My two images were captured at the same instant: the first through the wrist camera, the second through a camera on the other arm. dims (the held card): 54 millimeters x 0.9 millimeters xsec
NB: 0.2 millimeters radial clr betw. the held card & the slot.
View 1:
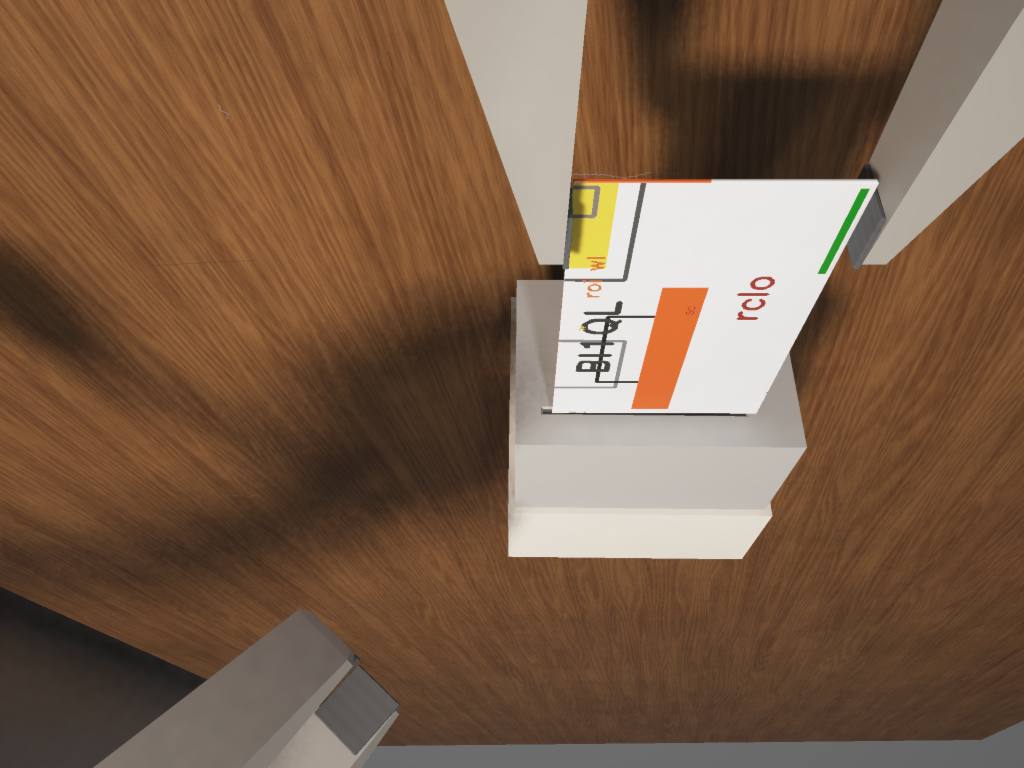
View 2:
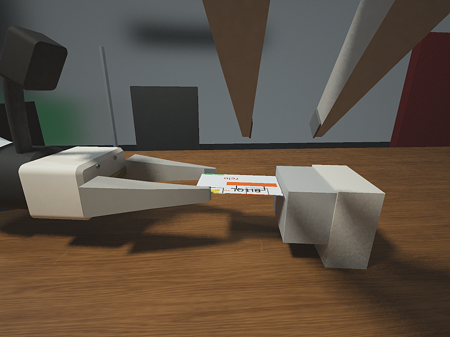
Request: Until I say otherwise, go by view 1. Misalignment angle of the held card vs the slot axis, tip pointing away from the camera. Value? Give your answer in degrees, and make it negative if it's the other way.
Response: 0
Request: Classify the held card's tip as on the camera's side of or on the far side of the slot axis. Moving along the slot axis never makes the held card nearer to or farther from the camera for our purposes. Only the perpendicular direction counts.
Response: camera's side
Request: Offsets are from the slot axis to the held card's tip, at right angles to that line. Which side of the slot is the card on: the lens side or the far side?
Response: the lens side
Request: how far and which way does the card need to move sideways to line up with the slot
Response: 2.4 mm left
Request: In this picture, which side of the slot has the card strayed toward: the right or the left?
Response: It has strayed toward the right.
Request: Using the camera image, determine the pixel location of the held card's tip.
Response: (654, 412)
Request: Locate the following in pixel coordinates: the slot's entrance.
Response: (644, 411)
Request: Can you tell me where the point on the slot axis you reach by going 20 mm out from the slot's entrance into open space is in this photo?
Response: (655, 372)
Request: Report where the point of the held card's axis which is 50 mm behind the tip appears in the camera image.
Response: (688, 300)
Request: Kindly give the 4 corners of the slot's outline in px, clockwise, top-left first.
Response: (546, 408), (742, 410), (743, 414), (546, 412)
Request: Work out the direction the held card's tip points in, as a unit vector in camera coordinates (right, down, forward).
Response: [0.00, 0.50, 0.86]
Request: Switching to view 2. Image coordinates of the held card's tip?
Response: (278, 185)
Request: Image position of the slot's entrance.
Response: (281, 187)
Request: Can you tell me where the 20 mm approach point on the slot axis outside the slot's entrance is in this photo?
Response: (262, 186)
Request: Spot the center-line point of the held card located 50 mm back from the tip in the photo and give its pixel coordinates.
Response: (231, 183)
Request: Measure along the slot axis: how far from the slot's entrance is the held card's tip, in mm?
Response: 2.3 mm
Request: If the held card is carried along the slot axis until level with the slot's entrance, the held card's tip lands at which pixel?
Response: (281, 185)
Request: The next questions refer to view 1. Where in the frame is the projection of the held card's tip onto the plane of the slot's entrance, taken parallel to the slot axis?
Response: (652, 416)
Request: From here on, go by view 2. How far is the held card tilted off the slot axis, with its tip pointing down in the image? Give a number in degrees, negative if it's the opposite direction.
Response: 0
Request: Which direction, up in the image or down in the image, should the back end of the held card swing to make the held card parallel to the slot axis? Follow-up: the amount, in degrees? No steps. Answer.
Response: 0°
